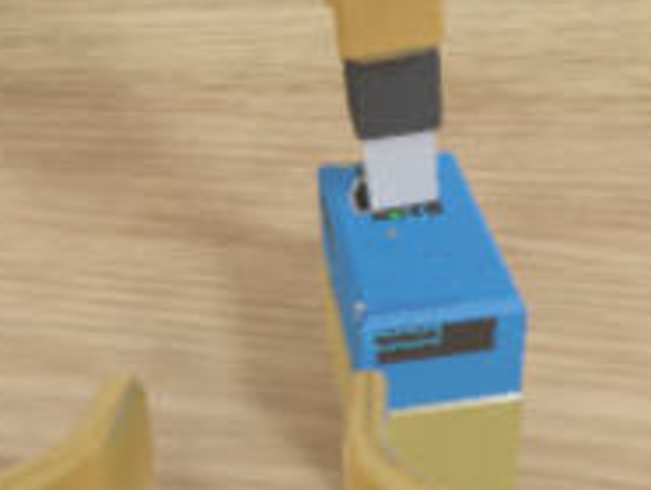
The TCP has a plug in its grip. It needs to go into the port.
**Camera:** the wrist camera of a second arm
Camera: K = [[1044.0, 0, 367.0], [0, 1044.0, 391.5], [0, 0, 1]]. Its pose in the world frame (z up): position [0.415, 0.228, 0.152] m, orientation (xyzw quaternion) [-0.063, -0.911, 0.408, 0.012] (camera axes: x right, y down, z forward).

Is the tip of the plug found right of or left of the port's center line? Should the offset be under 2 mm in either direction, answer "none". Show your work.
Lower end at (400, 190), port at (386, 193)
Gap along the axis ≈ 0.7 mm
Pushed straight in, it lands at (400, 194)
Its miss has a component of 14.0 px right
Scale that way ≈ 5.27 px/mm
Offset = 14.0 / 5.27 = 2.7 mm
So: right
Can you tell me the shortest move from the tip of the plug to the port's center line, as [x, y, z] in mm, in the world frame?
[2.6, -0.6, 0.0]
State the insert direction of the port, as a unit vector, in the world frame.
[0.00, 0.00, -1.00]
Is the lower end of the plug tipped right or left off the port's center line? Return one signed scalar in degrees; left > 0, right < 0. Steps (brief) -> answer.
Lower end at (400, 190)
20 mm back along its center line: (392, 95)
If it were straight, that would be at (399, 91)
The difference has a component of 6.9 px left
At about 5.67 px/mm, that's 6.9 / 5.67 = 1.2 mm
Its top leans asin(1.2 / 20) = 3° that way, so its lower end points right
So: -3
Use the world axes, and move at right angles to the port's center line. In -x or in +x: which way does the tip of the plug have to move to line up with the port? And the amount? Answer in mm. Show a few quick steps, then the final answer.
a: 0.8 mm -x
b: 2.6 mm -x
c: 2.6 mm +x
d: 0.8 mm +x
Move right ≈ -2.7 mm, along [-0.99, 0.13, 0.00]
Move away from the camera ≈ 0.2 mm, along [-0.13, -0.99, 0.00]
x: -2.7 × -0.99 + 0.2 × -0.13 = 2.6 mm
So: c
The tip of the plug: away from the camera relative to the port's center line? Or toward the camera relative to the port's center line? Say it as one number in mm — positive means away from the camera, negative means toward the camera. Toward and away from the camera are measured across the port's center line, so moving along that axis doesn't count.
-0.2
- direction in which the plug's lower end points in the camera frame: [0.09, 0.71, 0.70]
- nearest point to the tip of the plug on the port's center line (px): (386, 190)
